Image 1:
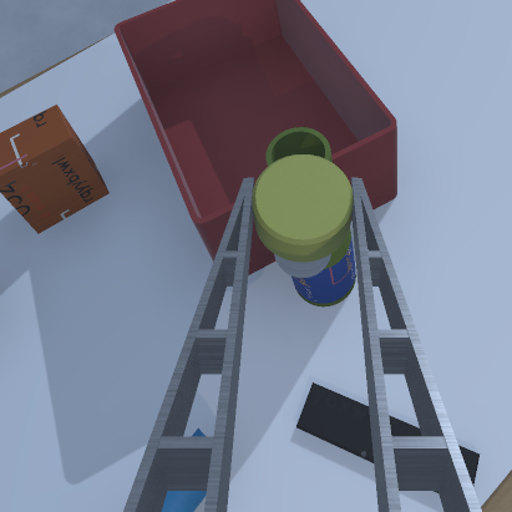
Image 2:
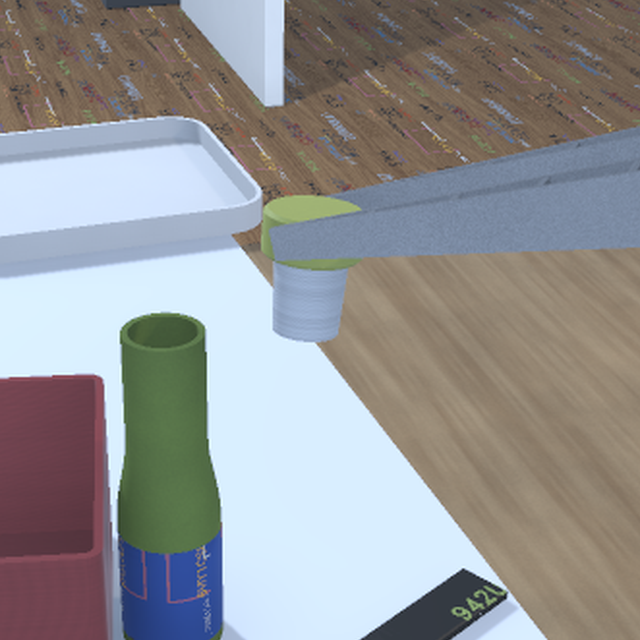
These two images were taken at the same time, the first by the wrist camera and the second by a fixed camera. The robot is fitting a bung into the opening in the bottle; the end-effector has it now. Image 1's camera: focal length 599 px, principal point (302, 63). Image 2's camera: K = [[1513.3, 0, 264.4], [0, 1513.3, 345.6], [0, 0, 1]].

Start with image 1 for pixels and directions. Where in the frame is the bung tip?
(302, 249)
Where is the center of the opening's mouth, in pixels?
(298, 153)
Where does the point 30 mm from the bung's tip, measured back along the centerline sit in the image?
(302, 200)
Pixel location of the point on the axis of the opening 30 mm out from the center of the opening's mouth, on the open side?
(286, 98)
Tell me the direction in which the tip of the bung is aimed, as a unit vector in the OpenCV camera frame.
[0.00, 0.66, 0.75]
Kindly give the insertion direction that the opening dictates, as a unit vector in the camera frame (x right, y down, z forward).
[0.12, 0.68, 0.72]
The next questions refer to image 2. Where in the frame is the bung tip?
(305, 329)
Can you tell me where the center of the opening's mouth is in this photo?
(162, 331)
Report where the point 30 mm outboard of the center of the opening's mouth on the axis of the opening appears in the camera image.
(159, 228)
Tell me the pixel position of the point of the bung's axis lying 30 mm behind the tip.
(315, 219)
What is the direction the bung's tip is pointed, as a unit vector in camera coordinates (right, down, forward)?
[-0.07, 0.93, 0.37]
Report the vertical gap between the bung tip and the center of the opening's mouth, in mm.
6.7 mm
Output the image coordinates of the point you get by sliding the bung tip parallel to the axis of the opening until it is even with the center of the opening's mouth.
(304, 352)
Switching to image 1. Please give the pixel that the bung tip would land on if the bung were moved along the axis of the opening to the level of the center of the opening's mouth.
(305, 259)
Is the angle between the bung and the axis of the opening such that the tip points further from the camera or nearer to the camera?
Further
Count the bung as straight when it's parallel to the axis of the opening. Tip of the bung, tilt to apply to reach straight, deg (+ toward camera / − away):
3°
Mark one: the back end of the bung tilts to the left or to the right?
right
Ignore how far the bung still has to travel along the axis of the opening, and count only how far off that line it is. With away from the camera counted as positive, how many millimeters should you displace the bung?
39.3 mm
